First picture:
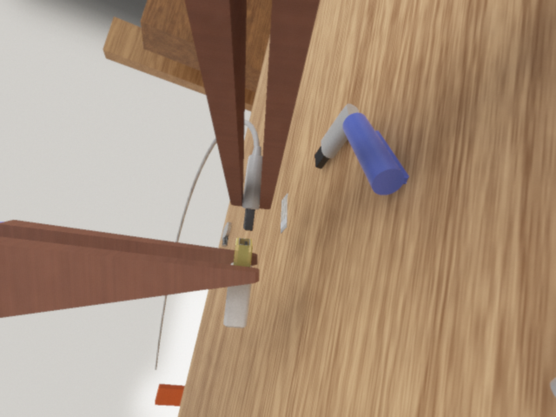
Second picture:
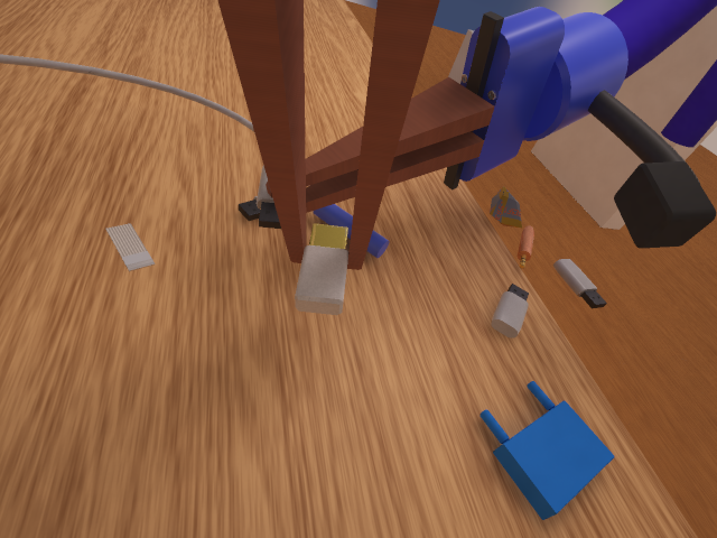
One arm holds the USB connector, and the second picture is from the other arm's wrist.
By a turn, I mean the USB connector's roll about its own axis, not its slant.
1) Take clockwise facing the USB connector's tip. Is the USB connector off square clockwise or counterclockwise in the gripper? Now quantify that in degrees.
Clockwise, 9.3 degrees

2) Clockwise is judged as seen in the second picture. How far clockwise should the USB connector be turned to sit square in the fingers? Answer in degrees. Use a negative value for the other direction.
-9.3
